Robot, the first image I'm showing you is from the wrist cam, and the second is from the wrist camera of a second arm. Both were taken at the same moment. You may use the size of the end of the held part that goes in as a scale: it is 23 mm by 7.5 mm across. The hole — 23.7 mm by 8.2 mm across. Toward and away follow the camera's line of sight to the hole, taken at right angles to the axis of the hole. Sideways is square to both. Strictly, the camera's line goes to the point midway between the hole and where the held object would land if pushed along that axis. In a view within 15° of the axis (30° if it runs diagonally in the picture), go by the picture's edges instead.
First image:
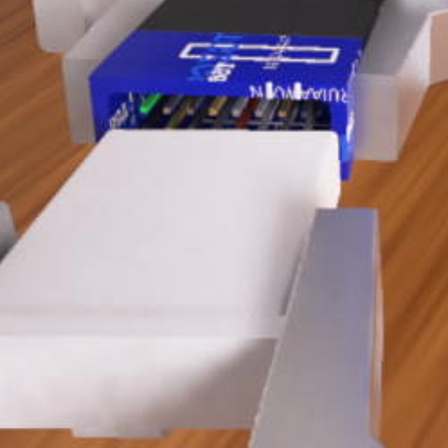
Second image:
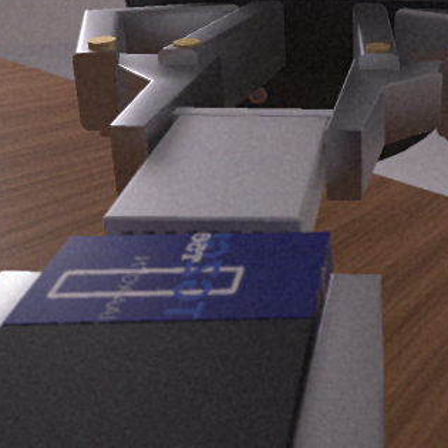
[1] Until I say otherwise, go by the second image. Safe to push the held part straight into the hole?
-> Not yet. Shift the held part 1.9 mm right and 1.1 mm to the near side. Then guide it straight in.
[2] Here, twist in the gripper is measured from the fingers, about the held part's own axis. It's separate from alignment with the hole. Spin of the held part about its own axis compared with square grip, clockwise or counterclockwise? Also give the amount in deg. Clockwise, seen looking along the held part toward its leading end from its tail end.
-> 0°
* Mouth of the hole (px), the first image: (220, 129)
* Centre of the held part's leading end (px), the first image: (225, 161)
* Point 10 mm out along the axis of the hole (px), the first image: (188, 185)
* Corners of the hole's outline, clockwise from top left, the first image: (106, 92), (330, 99), (331, 166), (113, 159)
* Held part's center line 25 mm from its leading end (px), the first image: (119, 364)
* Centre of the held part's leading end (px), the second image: (204, 244)
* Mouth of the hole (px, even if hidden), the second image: (208, 277)
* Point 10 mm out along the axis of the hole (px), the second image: (233, 219)
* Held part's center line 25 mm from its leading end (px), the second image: (256, 136)
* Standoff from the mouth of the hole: 5.6 mm
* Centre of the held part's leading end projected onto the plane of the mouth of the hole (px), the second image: (188, 279)
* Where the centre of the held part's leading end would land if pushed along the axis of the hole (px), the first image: (241, 131)
